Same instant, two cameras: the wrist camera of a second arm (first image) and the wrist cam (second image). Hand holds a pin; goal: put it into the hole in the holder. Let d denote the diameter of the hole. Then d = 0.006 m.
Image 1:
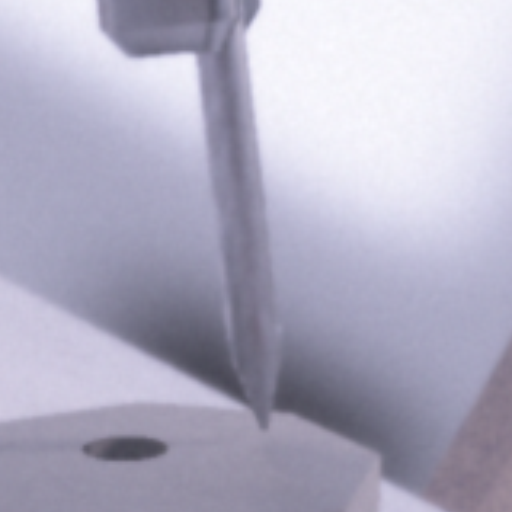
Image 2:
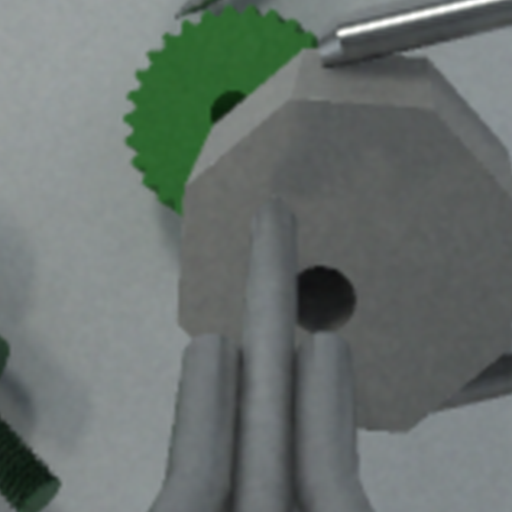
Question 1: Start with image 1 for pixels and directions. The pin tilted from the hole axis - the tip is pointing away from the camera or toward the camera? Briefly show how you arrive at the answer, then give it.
If it were straight, the pin would be seen about 74° from end-on
It's seen about 72° from end-on
Its rear end leans 74 - 72 = 2° toward the camera, so its tip points away from the camera
=> away

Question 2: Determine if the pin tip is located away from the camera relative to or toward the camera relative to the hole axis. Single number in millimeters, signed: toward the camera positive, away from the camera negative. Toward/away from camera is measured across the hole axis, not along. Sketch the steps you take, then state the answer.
Image 1: tip at (264, 429), hole at (125, 448)
Image 2: tip at (274, 198), hole at (320, 300)
Let g be the gap along the axis, d the offset away from image 1's camera, and s the offset to the right in image 1
s ≈ 9.8 mm
In image 1 it looks 1.2 mm out along the axis: 0.96 g + 0.29 d - 0.01 s = 1.2
In image 2 it looks -4.9 mm across the axis (right is positive): -0.94 d - 0.35 s = -4.9
Solving: g = 0.9 mm, d = 1.6 mm
=> -1.6

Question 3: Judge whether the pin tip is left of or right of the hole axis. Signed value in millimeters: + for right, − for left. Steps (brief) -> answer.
Tip at (264, 429), hole at (125, 448)
Gap along the axis ≈ 0.9 mm
Pushed straight in, it lands at (264, 441)
Its miss has a component of 139.3 px right
Scale that way ≈ 14.25 px/mm
Offset = 139.3 / 14.25 = 9.8 mm
=> 9.8

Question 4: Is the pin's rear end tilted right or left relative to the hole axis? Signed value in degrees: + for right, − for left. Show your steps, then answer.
Tip at (264, 429)
20 mm back along its center line: (232, 150)
If it were straight, that would be at (266, 147)
The difference has a component of 34.2 px left
At about 14.64 px/mm, that's 34.2 / 14.64 = 2.3 mm
Its rear end leans asin(2.3 / 20) = 7° that way, so its tip points right
=> -7
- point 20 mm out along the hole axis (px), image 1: (122, 162)
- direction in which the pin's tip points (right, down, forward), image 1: [0.11, 0.97, 0.21]
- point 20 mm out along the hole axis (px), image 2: (308, 393)
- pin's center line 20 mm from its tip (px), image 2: (270, 304)
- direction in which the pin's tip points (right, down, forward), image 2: [-0.05, -0.25, 0.97]
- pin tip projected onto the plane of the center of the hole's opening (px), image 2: (275, 195)

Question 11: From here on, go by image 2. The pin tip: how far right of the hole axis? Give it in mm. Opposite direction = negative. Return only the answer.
-5.4

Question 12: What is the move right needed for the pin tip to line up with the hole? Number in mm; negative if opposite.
5.4

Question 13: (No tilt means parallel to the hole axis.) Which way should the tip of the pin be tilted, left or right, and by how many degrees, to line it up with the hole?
Right, 4 degrees

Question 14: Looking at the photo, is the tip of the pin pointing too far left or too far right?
It's pointing too far left.

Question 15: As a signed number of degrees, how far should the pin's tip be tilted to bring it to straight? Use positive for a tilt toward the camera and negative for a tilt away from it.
-5°

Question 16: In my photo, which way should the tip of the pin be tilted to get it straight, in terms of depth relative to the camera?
Away from the camera
